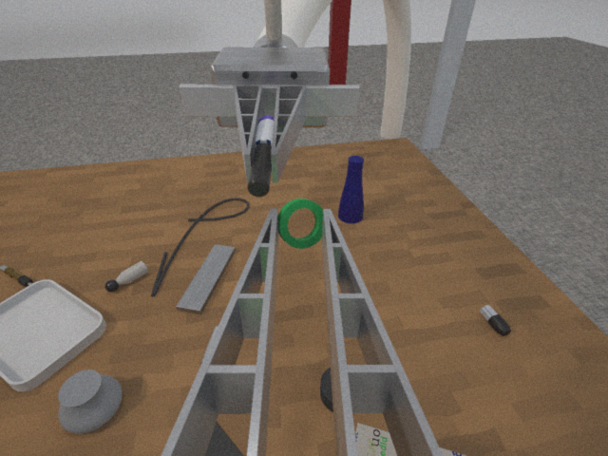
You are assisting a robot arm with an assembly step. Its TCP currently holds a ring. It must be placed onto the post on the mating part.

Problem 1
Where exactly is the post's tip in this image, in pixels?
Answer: [258, 189]

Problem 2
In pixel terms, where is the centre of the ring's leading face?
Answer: [299, 222]

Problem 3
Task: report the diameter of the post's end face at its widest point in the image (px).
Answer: 17 px

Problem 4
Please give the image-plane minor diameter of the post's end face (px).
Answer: 14 px

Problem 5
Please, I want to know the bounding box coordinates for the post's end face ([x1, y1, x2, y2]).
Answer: [249, 182, 266, 196]

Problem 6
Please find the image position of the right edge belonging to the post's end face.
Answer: [266, 190]

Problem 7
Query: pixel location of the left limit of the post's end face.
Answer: [249, 188]

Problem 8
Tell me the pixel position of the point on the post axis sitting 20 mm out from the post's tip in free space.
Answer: [254, 214]

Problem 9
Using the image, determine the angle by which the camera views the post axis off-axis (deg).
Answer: 33°

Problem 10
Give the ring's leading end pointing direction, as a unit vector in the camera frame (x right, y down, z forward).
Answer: [-0.34, -0.21, 0.92]

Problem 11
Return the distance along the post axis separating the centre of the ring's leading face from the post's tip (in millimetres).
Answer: 25.0 mm

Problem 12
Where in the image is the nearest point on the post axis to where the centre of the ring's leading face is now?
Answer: [252, 221]

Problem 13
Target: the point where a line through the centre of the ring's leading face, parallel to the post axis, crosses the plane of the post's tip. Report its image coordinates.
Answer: [299, 190]

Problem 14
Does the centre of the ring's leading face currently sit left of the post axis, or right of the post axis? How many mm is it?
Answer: right, 19.7 mm

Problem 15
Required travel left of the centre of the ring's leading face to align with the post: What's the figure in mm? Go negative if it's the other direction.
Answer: +19.7

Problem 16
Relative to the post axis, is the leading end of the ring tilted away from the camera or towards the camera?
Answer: away

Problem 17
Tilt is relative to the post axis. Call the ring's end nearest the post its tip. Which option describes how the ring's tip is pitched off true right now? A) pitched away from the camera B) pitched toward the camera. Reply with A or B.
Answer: A

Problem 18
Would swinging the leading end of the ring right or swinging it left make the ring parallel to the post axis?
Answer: right
